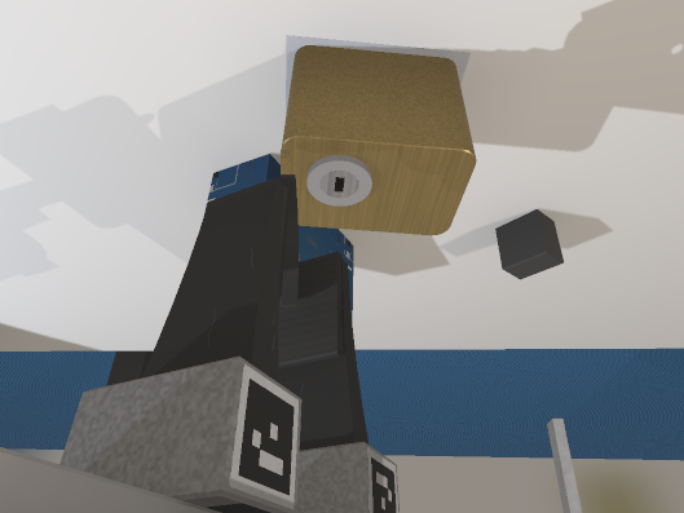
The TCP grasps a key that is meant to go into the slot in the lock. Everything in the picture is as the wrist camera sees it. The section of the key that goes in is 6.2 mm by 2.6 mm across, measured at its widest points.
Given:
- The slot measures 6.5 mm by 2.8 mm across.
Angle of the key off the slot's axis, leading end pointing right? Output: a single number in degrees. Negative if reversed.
-6

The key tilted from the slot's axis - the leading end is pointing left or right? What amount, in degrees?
Left, 6°

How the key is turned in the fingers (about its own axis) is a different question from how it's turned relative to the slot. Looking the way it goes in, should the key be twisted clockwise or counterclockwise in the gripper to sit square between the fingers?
It should be twisted counterclockwise in the gripper.

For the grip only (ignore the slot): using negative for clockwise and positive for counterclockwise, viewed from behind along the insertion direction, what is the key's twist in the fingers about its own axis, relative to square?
-31°

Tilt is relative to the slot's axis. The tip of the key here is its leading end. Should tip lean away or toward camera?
toward

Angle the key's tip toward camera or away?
toward

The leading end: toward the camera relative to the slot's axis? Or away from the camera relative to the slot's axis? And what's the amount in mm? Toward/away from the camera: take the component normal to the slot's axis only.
Toward, 12.2 mm

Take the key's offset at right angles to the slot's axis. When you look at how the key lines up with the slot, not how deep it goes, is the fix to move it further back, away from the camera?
Yes

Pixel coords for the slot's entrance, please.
[339, 184]

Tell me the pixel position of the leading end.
[284, 152]

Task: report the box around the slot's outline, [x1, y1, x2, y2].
[334, 177, 344, 192]

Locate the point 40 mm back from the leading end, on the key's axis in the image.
[288, 252]

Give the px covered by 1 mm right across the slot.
3.2

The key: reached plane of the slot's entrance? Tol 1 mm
Yes

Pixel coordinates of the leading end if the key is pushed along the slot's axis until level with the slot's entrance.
[285, 150]
